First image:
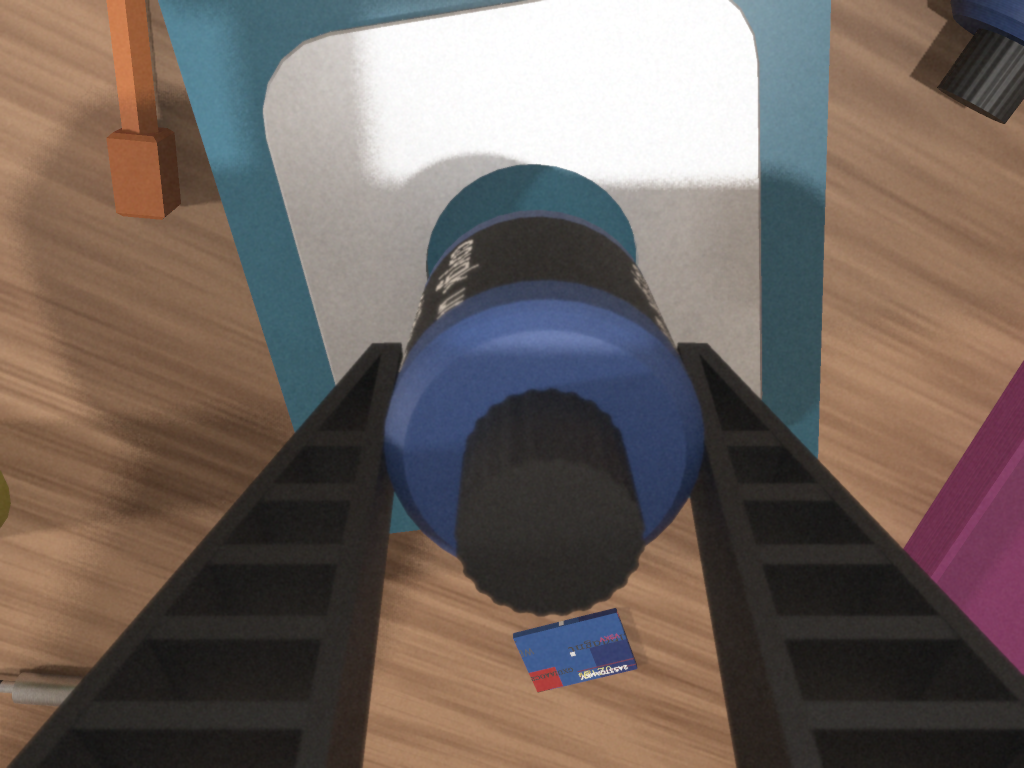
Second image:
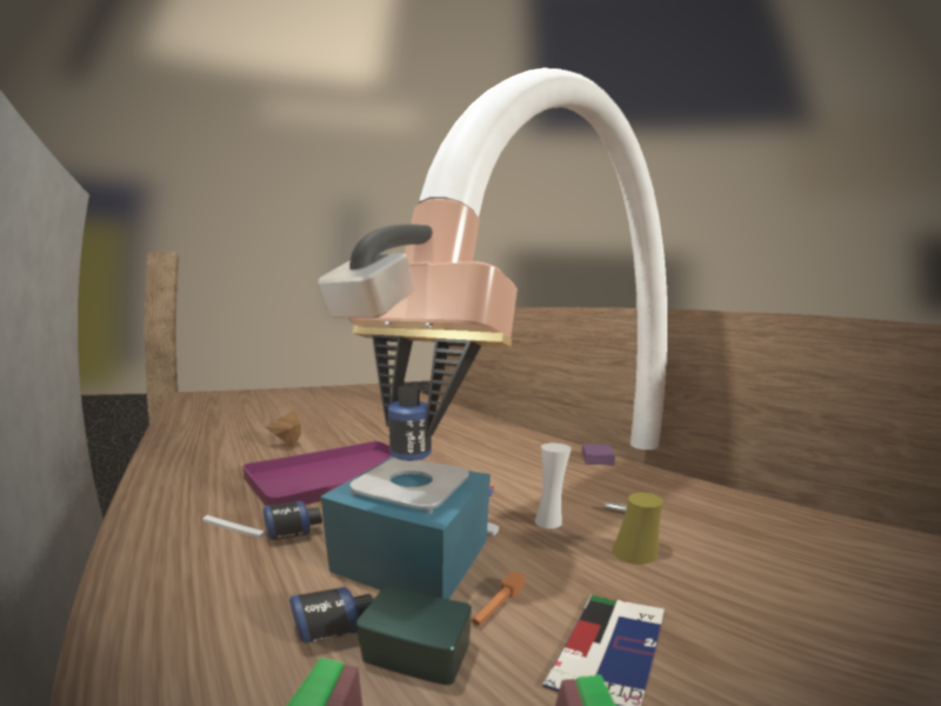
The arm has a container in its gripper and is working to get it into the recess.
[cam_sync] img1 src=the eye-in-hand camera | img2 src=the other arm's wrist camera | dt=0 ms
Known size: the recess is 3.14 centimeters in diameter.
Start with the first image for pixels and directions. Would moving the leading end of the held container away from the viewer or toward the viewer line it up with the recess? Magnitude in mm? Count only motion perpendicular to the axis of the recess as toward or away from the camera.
Away, 0.4 mm
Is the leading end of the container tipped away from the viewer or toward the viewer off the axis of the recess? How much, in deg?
Away, 3°
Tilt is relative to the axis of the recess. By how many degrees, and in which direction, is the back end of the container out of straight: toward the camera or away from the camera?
3°, toward the camera
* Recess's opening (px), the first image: (532, 270)
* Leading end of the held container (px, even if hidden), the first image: (535, 319)
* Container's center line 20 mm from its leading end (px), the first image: (539, 386)
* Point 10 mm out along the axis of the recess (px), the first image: (533, 296)
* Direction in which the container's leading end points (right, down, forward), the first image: [0.00, -0.42, 0.91]
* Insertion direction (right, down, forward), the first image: [0.00, -0.47, 0.88]
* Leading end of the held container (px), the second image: (410, 454)
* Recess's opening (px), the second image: (411, 478)
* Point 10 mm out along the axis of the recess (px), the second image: (411, 465)
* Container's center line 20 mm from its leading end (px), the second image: (409, 427)
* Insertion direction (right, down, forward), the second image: [-0.04, 1.00, 0.08]
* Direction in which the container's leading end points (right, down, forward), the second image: [-0.01, 0.99, 0.13]
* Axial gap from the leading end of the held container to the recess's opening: 18.7 mm
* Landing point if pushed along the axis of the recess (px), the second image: (410, 478)
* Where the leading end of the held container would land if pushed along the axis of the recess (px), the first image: (532, 268)
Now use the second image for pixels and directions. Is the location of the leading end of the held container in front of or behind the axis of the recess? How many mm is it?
In front, 0.3 mm
